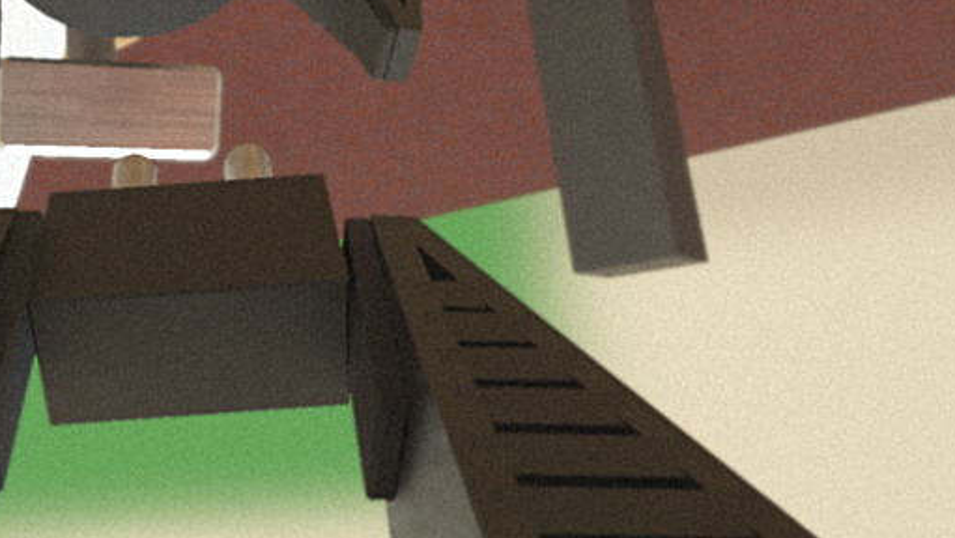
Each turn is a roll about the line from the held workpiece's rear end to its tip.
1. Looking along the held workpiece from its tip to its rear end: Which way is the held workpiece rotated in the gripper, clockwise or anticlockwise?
Clockwise
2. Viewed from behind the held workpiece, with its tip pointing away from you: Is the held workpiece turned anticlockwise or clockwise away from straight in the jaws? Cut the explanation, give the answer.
Anticlockwise
